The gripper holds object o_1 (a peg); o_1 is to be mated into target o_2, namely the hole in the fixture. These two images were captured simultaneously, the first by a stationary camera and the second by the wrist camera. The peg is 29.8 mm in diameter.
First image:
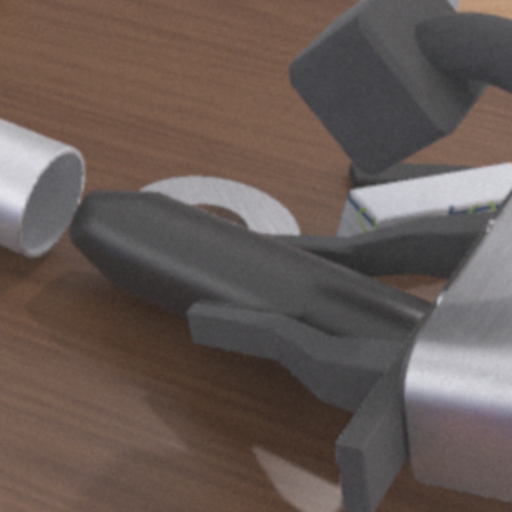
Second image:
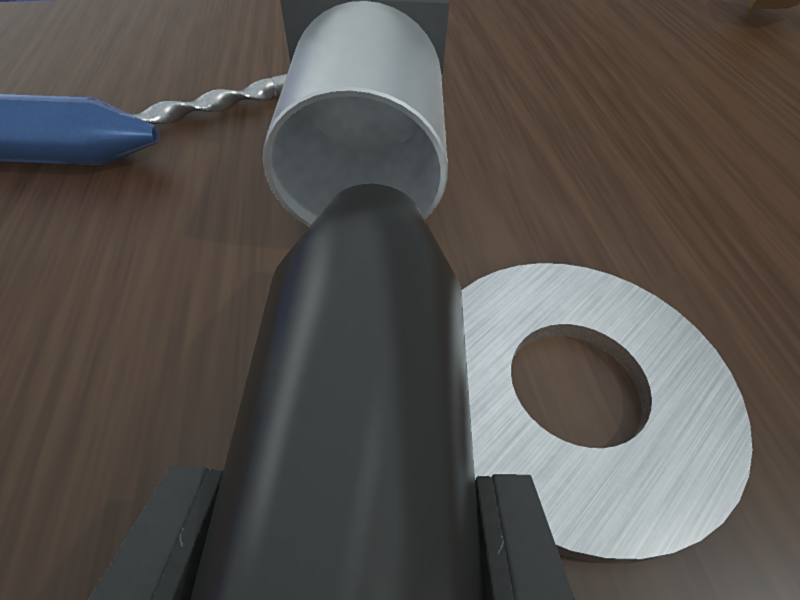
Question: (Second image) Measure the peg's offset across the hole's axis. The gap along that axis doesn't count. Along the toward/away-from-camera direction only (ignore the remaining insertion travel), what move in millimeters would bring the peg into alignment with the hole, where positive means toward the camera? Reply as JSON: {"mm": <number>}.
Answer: {"mm": 2.5}

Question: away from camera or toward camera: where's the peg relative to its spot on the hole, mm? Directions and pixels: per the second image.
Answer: away from camera, 2.5 mm

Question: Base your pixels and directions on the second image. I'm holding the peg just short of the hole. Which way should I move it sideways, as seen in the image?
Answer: Left.

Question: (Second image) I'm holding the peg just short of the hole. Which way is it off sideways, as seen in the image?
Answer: Right.
